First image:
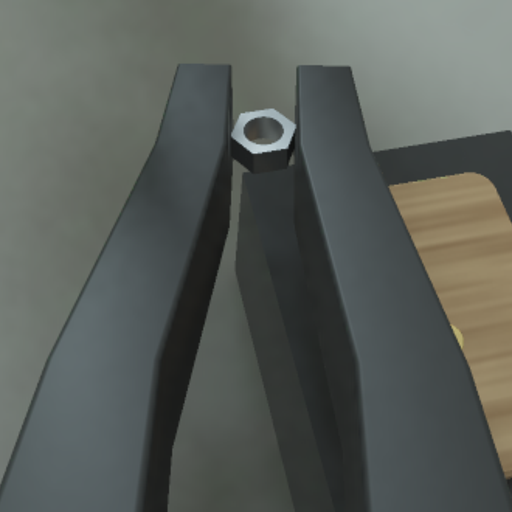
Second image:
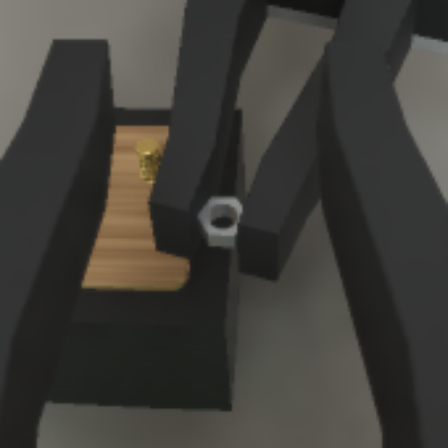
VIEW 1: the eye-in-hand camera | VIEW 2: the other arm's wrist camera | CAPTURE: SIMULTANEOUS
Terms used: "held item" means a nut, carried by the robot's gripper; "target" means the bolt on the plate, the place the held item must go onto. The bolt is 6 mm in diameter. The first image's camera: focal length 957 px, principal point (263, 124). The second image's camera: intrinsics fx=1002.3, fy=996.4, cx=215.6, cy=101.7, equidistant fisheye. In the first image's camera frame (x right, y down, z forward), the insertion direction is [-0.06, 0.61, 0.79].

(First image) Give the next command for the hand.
Tilt the nut's tail end 5.4 deg right and 6.8 deg towards the camera, pivoting on its leading end. Shift the nut 36.1 mm right and 19.6 mm towards the camera. Then push it straight on.
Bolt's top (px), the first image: (446, 339)
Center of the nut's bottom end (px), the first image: (263, 152)
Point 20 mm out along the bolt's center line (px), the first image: (476, 277)
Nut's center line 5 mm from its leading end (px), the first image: (263, 131)
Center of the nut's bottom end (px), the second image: (223, 229)
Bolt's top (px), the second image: (147, 146)
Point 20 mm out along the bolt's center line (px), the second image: (139, 85)
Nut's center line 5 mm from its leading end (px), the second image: (222, 216)
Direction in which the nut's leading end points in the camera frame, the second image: [0.04, 0.64, 0.77]
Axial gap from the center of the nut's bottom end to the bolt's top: 8.5 mm
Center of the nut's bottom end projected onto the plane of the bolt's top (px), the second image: (225, 253)
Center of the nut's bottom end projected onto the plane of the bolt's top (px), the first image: (260, 181)
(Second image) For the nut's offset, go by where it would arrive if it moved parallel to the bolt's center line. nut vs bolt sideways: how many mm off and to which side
15.6 mm, right
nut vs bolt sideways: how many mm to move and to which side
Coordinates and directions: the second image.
15.6 mm, left
